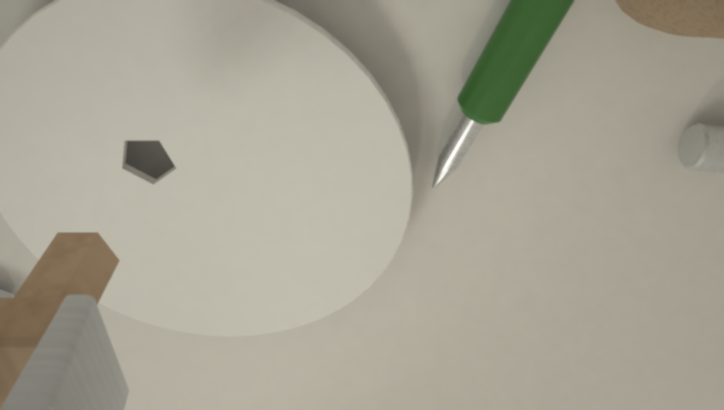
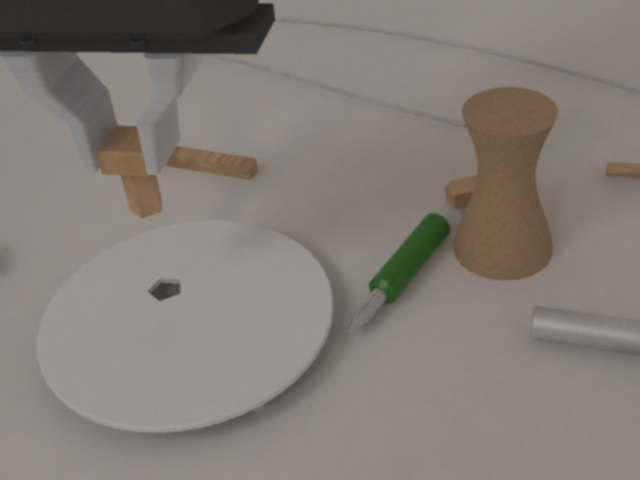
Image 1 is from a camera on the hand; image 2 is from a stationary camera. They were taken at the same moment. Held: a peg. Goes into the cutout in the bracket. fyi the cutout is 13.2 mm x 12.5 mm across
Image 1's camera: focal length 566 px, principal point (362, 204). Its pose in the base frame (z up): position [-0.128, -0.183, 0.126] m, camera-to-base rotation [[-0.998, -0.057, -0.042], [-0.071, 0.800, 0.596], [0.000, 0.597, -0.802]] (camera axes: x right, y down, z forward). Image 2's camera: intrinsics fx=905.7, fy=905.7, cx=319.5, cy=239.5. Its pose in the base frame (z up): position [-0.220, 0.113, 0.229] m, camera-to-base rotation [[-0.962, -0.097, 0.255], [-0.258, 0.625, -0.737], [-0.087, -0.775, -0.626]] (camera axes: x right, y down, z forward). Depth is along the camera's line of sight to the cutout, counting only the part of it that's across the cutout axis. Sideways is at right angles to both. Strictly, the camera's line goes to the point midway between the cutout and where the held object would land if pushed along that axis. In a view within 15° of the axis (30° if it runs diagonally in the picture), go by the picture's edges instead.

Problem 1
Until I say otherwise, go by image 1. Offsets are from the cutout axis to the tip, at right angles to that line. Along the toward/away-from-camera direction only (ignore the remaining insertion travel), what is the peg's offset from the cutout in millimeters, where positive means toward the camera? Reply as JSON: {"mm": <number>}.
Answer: {"mm": 2}
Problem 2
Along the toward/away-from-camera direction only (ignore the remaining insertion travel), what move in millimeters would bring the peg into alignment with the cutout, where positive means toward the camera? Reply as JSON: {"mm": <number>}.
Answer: {"mm": -2}
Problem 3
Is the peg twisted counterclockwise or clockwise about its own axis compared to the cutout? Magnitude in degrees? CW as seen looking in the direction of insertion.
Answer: 0 degrees
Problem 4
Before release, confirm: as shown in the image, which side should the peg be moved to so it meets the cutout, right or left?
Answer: Right
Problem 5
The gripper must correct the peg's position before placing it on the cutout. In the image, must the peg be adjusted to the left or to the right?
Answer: To the right
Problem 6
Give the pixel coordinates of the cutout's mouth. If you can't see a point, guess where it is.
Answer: (147, 160)
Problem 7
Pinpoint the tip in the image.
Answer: (87, 250)
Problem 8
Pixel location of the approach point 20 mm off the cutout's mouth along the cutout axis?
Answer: (118, 211)
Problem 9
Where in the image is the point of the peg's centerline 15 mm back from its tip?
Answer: (52, 309)
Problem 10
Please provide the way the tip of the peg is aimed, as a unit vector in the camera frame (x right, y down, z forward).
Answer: [0.00, -0.60, 0.80]
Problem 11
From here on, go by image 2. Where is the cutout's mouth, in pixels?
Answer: (165, 288)
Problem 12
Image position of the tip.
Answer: (148, 209)
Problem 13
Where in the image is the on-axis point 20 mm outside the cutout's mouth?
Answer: (154, 247)
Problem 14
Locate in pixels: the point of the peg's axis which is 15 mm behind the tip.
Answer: (138, 173)
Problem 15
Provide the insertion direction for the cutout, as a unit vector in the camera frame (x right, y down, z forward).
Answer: [0.09, 0.77, 0.63]
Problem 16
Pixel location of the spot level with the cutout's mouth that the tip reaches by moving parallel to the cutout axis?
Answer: (167, 284)
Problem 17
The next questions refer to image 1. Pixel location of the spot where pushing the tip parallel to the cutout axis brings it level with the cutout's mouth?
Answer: (144, 152)
